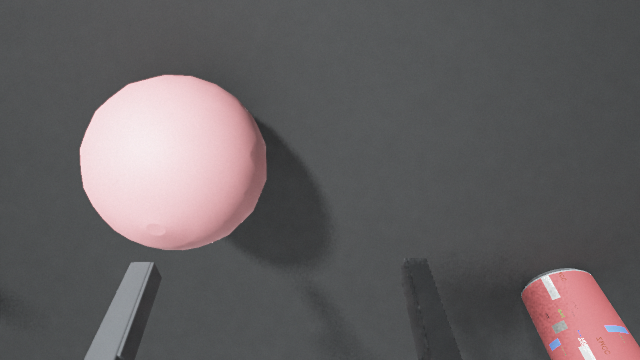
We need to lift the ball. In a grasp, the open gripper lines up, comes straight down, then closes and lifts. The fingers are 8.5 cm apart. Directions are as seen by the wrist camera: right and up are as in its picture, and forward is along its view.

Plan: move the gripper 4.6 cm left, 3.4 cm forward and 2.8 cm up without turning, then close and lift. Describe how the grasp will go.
It's held firmly, and lifts cleanly.

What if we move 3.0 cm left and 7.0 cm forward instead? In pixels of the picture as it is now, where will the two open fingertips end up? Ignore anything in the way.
(161, 237) and (318, 235)

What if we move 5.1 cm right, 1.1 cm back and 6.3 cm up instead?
(304, 80) and (567, 80)

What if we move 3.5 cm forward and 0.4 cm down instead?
(193, 260) and (383, 257)

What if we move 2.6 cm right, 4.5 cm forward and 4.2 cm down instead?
(256, 334) and (435, 330)

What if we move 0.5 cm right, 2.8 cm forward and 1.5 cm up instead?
(199, 219) and (398, 216)

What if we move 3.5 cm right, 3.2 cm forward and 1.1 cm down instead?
(271, 277) and (464, 274)

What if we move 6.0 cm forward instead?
(210, 241) and (375, 238)

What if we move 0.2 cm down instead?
(158, 276) and (401, 272)
